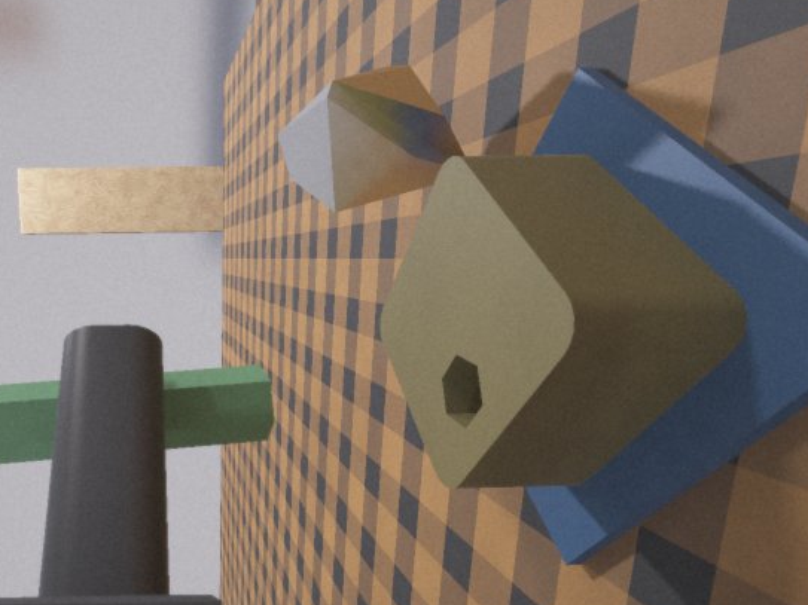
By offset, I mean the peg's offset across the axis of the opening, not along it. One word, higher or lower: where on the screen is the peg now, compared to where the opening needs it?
lower

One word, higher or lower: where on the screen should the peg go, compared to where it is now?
higher

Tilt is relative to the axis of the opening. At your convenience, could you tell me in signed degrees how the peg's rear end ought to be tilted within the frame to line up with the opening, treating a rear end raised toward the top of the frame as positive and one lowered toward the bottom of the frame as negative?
+4°

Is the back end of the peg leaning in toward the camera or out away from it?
toward

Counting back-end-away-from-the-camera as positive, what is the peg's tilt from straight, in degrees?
-3 degrees

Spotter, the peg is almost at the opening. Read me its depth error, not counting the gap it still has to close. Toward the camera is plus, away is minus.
+5.3 mm

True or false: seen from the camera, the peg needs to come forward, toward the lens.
False
